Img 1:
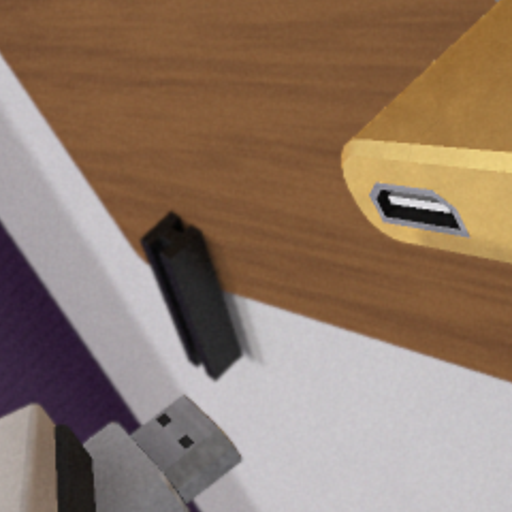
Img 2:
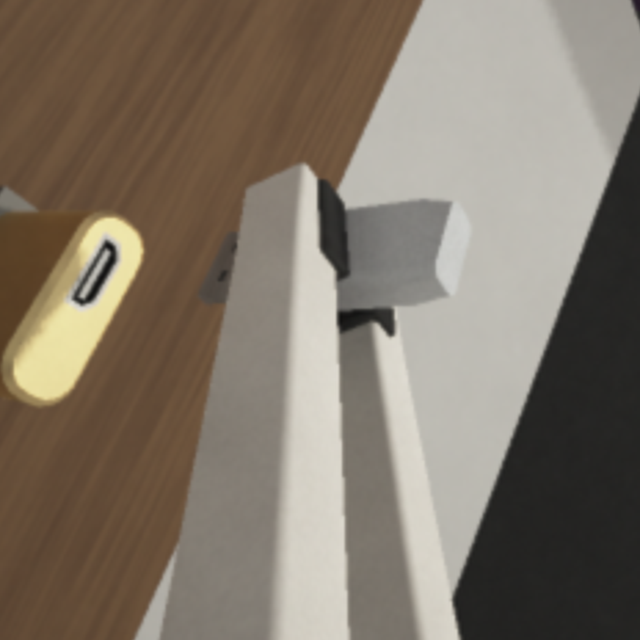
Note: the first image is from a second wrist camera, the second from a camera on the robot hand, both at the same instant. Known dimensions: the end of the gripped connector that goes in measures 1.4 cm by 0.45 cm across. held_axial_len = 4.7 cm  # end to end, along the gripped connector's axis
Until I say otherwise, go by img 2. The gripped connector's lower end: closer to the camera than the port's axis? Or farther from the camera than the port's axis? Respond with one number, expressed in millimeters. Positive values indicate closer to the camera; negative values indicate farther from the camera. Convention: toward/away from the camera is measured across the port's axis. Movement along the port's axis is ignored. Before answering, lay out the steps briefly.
Img 2: tip at (218, 270), port at (97, 274)
Img 1: tip at (209, 422), port at (414, 208)
Let g be the gap along the axis, d the offset away from img 2's camera, and s the offset downward in img 2
s ≈ -2.1 mm
In img 2 it looks 20.4 mm out along the axis: 0.56 g + 0.83 d + 0.01 s = 20.4
In img 1 it looks 35.2 mm out along the axis: 0.89 g - 0.04 d - 0.46 s = 35.2
Solving: g = 38.4 mm, d = -1.3 mm
Answer: 1.3
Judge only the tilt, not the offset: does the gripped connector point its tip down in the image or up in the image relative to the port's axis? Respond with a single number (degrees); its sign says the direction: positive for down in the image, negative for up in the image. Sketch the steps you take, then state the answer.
Tip at (218, 270)
30 mm back along its center line: (359, 256)
If it were straight, that would be at (347, 278)
The difference has a component of 22.4 px up in the image
At about 6.3 px/mm, that's 22.4 / 6.3 = 3.6 mm
Its rear end leans asin(3.6 / 30) = 7° that way, so its tip points down in the image
Answer: 7
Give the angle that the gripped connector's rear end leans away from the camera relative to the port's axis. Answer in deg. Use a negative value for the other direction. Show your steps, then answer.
Tip at (218, 270)
30 mm back along its center line: (359, 256)
If it were straight, that would be at (347, 278)
The difference has a component of 12.3 px farther from the camera
At about 3.98 px/mm, that's 12.3 / 3.98 = 3.1 mm
Its rear end leans asin(3.1 / 30) = 6° that way, so its tip points closer to the camera
Answer: 6
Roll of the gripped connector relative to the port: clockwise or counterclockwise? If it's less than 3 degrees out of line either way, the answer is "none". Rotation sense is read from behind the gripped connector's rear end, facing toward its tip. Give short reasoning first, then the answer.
Across its tip, its midline runs from (203, 303) to (233, 240)
Matched to the port, that would run from (205, 305) to (230, 238)
So it's rolled about 6° clockwise
Answer: Clockwise
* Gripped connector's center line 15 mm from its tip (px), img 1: (113, 495)
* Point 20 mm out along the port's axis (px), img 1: (308, 310)
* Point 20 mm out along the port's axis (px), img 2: (158, 278)
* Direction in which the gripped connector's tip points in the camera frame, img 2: [-0.86, 0.12, 0.50]
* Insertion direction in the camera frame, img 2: [-0.80, 0.02, 0.60]
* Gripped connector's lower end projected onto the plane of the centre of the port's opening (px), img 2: (91, 263)
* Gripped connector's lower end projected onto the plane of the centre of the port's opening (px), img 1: (416, 221)
